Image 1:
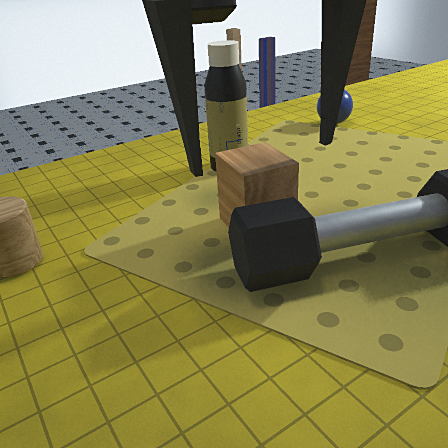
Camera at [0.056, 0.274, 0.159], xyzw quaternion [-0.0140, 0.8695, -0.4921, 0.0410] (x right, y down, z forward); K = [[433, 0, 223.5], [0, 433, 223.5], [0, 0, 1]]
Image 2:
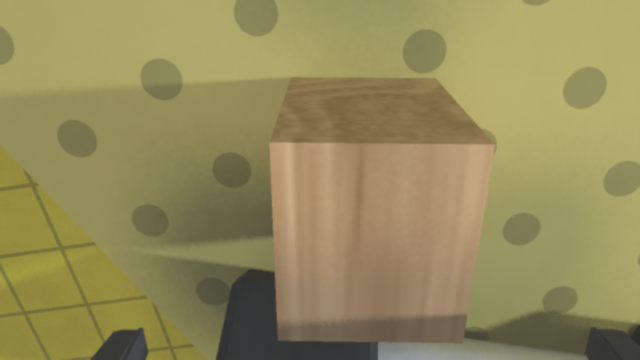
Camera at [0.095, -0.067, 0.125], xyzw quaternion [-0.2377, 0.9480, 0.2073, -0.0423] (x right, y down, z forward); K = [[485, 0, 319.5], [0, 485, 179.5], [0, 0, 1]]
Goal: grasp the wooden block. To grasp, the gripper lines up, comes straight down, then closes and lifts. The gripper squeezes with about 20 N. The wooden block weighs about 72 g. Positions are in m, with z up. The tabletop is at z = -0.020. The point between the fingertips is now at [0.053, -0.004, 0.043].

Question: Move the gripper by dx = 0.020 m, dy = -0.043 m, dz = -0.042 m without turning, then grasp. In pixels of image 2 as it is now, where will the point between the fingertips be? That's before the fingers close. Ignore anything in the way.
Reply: [372, 78]

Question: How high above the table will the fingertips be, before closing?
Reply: 0.022 m

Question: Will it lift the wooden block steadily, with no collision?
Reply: No

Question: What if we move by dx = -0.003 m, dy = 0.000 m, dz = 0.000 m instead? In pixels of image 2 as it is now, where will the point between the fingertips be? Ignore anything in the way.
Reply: [375, 344]
